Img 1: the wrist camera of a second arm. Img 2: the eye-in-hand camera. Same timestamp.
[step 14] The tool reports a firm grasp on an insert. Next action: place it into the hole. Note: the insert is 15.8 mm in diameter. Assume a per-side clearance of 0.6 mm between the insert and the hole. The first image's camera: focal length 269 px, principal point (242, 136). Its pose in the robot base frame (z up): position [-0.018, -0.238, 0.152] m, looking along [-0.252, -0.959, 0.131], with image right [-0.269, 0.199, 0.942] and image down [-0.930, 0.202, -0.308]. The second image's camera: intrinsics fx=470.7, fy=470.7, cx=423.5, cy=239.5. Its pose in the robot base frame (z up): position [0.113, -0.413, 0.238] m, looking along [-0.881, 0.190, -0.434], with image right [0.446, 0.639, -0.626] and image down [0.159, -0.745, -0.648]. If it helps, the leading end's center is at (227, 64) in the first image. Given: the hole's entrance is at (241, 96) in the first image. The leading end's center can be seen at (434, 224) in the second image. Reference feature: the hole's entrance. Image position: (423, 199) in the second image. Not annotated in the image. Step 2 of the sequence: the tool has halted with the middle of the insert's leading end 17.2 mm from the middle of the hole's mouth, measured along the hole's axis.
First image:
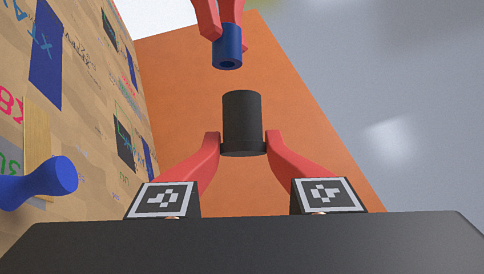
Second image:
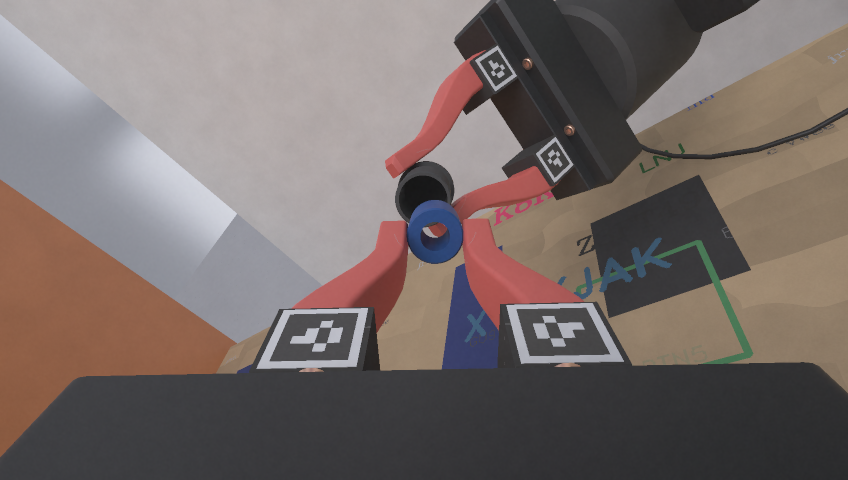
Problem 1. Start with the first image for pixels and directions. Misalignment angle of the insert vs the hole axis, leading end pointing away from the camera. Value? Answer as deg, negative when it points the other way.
2

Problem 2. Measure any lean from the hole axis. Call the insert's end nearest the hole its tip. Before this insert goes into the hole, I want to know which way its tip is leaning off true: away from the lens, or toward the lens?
Away from the lens

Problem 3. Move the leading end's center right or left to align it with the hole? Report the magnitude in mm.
right, 7 mm

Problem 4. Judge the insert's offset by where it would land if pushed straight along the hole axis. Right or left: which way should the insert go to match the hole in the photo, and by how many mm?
Right, 7 mm

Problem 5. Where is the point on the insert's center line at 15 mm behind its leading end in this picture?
(226, 37)

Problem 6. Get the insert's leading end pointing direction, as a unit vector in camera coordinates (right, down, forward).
[0.02, 0.99, -0.15]

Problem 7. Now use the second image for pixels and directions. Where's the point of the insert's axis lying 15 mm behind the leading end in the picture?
(435, 233)

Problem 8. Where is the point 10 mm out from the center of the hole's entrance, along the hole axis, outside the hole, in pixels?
(421, 204)

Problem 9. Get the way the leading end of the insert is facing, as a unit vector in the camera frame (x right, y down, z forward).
[0.02, -0.20, 0.98]

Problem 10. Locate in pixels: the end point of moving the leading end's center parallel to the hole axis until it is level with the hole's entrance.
(435, 214)

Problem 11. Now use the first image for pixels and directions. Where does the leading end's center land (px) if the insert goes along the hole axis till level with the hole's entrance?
(227, 96)
